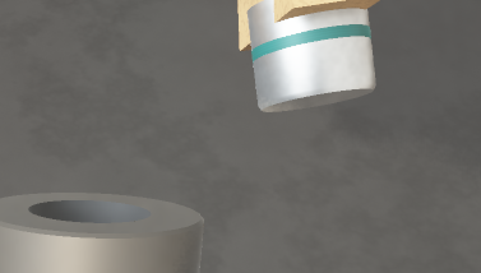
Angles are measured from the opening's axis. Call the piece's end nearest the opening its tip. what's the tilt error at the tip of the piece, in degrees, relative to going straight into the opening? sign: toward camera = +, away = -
+11°
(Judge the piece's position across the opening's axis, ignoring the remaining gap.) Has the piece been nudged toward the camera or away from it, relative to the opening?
Away from it
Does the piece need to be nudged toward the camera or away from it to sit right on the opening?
Toward it
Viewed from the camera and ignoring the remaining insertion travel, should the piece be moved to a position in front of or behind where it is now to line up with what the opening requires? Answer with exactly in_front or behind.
in_front
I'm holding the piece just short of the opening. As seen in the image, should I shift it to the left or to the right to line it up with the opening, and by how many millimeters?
To the left, 24.2 mm
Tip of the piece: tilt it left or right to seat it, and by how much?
Left by 12°
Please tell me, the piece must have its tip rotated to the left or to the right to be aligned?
To the left.
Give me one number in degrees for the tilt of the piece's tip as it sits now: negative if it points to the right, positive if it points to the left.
-12°
